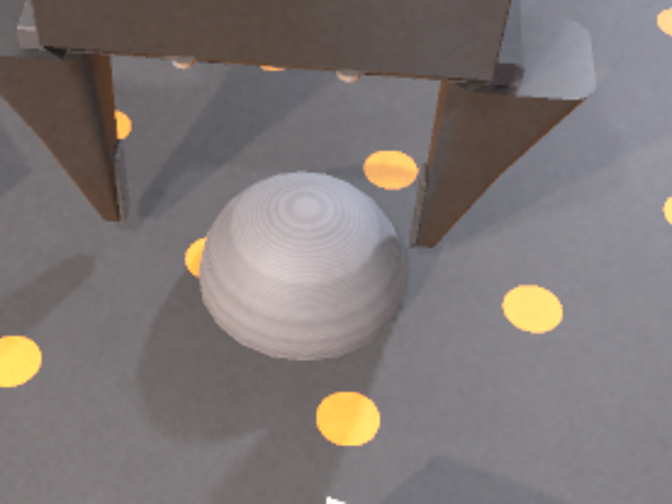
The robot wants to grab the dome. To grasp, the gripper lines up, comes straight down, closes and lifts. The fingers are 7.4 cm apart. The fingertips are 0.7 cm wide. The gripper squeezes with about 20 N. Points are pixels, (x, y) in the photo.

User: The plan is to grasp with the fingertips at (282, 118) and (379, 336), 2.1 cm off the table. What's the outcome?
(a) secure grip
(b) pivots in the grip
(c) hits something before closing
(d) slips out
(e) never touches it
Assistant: d
